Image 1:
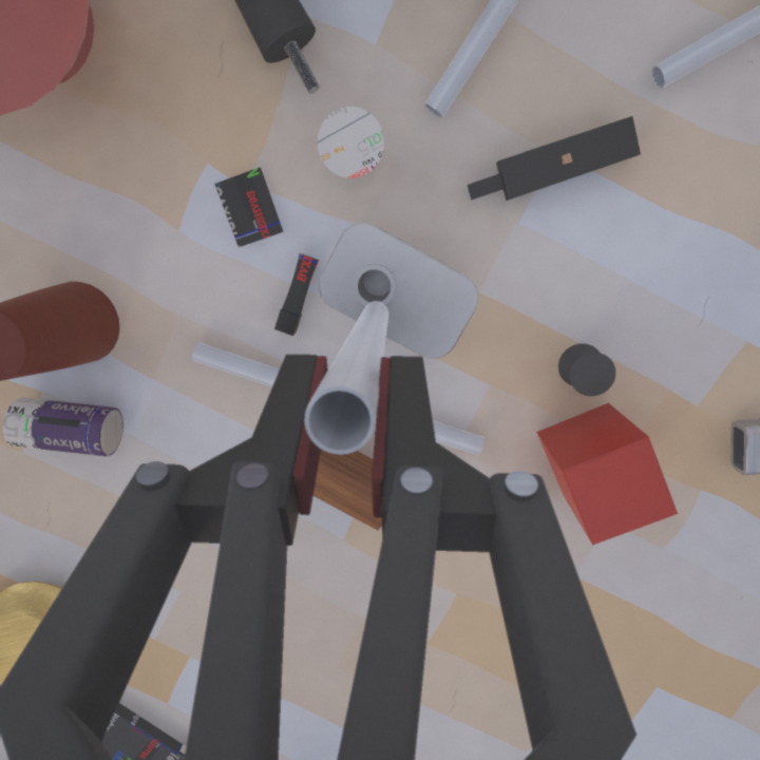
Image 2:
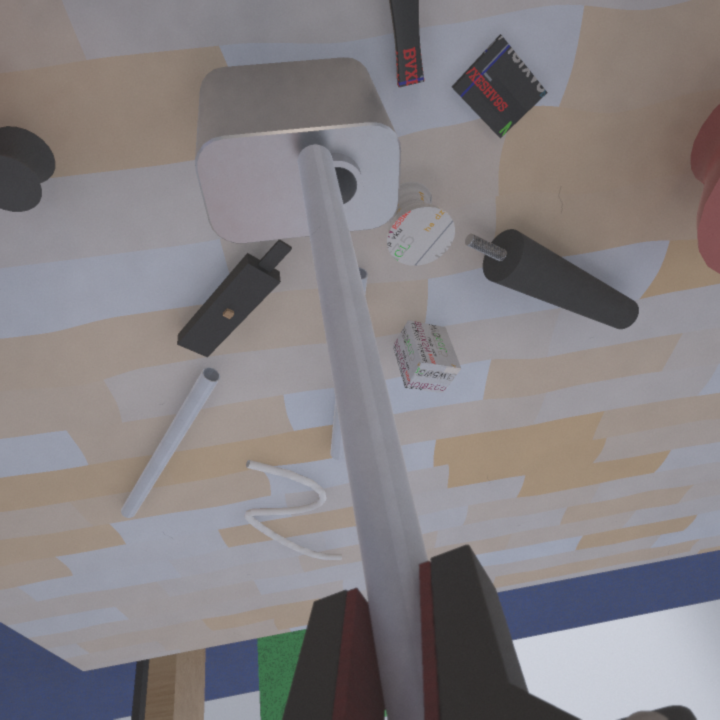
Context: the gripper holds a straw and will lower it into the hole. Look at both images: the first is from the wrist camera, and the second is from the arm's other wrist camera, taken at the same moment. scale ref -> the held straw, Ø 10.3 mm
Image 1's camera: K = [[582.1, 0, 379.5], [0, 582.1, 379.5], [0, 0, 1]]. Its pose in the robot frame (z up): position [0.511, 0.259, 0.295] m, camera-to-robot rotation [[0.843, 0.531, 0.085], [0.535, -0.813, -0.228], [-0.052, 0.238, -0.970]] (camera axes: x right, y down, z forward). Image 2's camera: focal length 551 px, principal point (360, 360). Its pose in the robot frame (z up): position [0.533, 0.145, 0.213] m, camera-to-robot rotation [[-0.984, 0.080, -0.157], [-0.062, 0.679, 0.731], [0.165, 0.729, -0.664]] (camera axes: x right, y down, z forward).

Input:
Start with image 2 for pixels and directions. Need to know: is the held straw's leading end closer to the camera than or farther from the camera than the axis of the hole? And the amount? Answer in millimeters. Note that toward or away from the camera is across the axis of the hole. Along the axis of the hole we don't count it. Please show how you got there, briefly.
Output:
Tip at (315, 161), hole at (335, 187)
Gap along the axis ≈ 0.3 mm
Pushed straight in, it lands at (314, 160)
Its miss has a component of 30.9 px closer to the camera
Scale that way ≈ 3.02 px/mm
Offset = 30.9 / 3.02 = 10.2 mm
Answer: 10.2 mm closer

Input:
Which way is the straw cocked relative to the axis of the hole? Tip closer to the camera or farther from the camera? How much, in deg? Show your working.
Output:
If it were straight, the straw would be seen about 28° from end-on
It's seen about 30° from end-on
Its back end leans 30 - 28 = 2° farther from the camera, so its tip points closer to the camera
Answer: 2° closer

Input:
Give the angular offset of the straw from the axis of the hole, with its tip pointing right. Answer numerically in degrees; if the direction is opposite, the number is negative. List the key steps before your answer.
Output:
Tip at (315, 161)
50 mm back along its center line: (336, 270)
If it were straight, that would be at (338, 264)
The difference has a component of 3.0 px left
At about 4.2 px/mm, that's 3.0 / 4.2 = 0.7 mm
Its back end leans asin(0.7 / 50) = 1° that way, so its tip points right
Answer: +1
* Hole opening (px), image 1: (374, 286)
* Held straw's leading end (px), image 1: (376, 313)
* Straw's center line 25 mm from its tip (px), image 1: (373, 320)
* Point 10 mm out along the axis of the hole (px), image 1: (372, 288)
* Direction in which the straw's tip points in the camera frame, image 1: [0.03, -0.21, 0.98]
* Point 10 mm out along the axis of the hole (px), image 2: (340, 204)
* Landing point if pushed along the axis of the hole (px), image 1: (376, 313)

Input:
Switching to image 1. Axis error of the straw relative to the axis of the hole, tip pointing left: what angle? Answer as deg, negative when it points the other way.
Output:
+1
